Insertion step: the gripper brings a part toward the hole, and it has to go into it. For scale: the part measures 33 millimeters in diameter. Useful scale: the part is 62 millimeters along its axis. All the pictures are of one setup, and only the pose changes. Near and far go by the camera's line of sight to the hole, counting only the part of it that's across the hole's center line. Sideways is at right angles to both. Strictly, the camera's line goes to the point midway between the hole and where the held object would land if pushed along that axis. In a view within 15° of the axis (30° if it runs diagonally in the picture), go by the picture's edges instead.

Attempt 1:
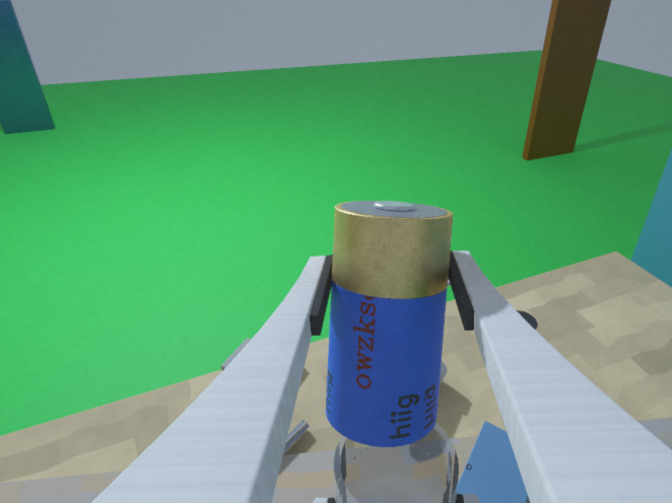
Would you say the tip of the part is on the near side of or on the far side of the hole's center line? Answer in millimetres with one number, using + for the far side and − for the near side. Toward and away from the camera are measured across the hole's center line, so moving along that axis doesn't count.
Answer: 4

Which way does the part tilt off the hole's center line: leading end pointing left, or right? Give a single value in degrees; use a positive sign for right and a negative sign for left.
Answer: -3
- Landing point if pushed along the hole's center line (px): [381, 445]
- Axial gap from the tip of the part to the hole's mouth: 15 mm

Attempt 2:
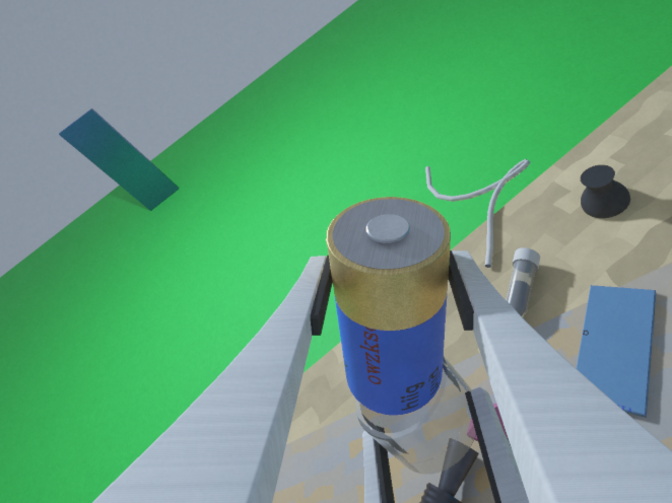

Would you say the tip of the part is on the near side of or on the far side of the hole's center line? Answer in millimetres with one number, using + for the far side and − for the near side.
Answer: -1

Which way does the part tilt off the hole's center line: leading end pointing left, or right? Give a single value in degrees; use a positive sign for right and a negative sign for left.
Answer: -23
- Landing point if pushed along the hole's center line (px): [405, 382]
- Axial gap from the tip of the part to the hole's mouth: 8 mm

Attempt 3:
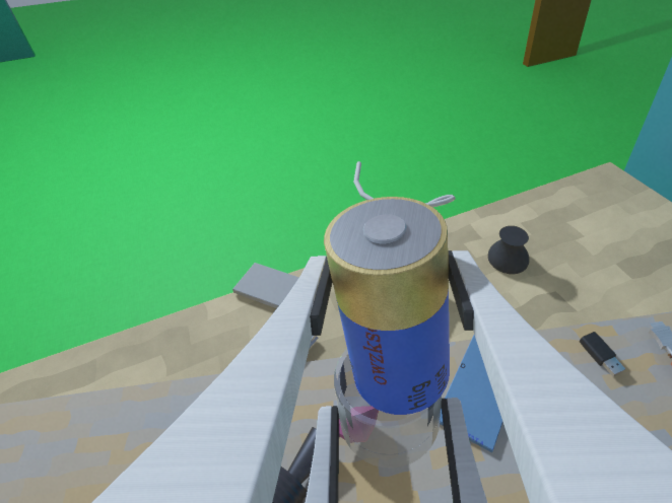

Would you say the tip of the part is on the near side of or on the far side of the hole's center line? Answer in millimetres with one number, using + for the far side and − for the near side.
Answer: 0

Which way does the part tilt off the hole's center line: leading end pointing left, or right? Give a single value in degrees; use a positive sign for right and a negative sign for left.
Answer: 3
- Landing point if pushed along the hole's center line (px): [401, 372]
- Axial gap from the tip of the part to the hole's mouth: 2 mm

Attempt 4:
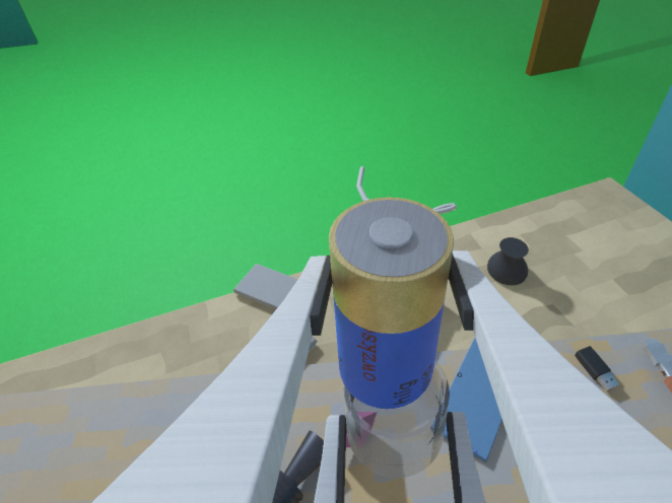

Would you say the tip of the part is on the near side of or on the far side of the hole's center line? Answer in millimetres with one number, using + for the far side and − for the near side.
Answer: 3

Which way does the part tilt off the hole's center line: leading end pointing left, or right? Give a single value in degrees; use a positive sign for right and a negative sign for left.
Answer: -1
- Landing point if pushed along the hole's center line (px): [386, 378]
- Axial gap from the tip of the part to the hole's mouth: 9 mm

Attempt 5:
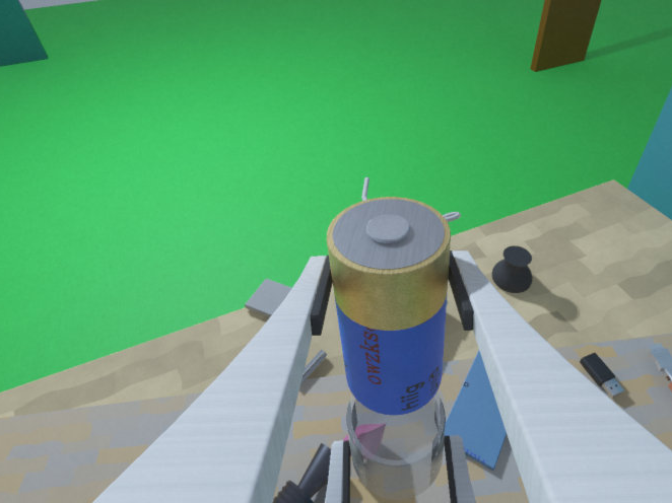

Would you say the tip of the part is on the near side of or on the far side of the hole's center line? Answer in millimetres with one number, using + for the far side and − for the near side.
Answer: 0

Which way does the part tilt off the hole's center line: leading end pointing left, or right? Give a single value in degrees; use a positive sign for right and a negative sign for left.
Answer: 0
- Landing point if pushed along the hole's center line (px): [395, 413]
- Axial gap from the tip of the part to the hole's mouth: 28 mm

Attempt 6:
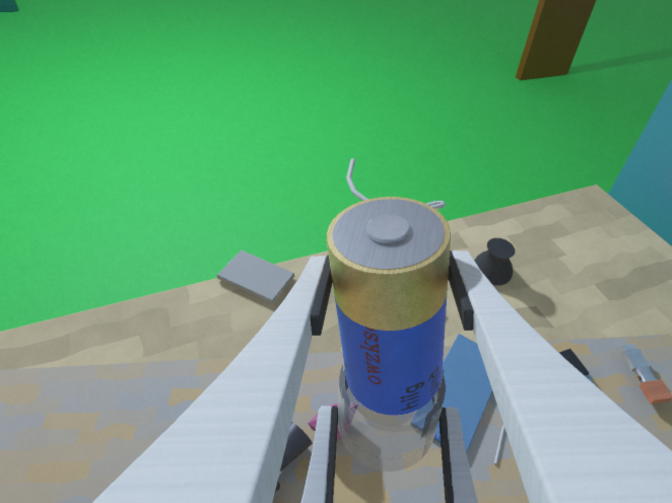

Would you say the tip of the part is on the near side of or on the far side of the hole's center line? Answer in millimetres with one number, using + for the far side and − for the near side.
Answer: 0

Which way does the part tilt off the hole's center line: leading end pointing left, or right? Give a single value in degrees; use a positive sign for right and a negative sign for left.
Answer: 6
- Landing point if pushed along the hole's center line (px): [392, 379]
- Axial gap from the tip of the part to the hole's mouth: 6 mm

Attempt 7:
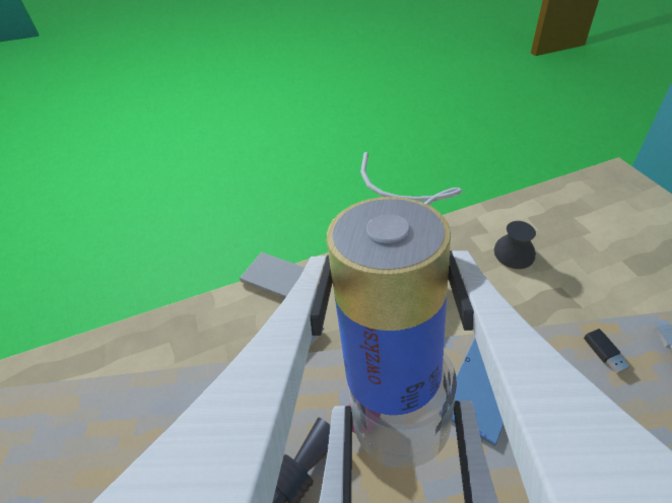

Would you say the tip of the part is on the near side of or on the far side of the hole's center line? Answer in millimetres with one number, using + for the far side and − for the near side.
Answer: 0

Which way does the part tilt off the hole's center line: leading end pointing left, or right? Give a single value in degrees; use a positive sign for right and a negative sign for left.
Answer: 1
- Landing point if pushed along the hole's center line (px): [393, 376]
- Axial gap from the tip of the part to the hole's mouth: 4 mm

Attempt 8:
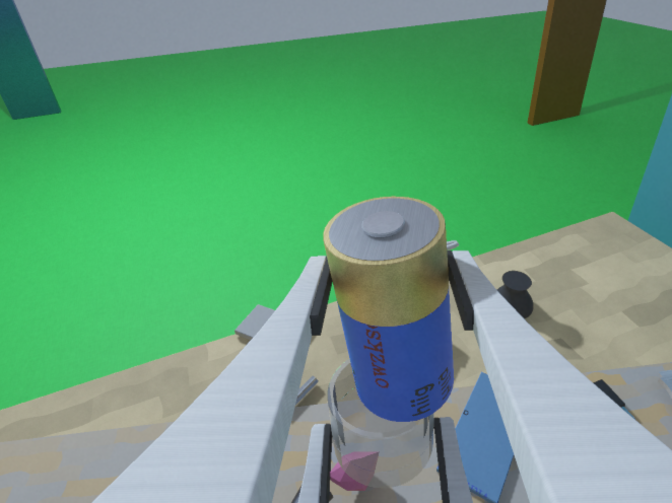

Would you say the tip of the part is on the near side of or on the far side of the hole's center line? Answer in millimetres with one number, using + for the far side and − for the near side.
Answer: -3

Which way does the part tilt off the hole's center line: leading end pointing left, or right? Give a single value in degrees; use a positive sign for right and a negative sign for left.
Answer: 4
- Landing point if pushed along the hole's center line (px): [404, 395]
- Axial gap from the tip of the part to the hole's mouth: 9 mm
